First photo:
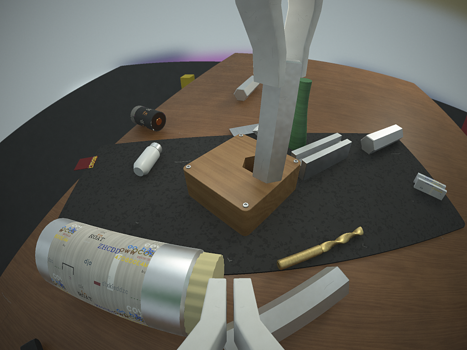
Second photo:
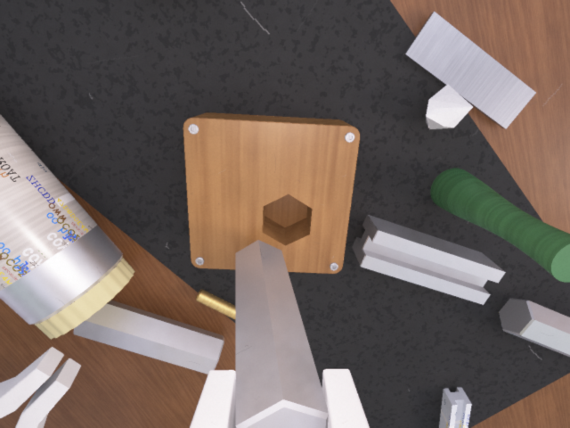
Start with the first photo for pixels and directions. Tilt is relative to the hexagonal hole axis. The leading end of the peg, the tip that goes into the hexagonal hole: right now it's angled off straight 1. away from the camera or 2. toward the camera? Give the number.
2
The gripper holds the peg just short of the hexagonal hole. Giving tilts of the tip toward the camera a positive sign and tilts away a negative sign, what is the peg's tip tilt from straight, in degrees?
+7°
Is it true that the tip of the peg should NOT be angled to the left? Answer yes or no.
yes
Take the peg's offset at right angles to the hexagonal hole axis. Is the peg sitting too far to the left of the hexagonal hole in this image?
No
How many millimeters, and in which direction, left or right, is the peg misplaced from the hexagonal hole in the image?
10.2 mm, right
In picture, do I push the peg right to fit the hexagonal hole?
No
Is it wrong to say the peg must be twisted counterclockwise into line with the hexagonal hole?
Yes
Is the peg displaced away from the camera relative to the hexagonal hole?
No
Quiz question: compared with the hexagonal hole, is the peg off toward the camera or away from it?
Toward it
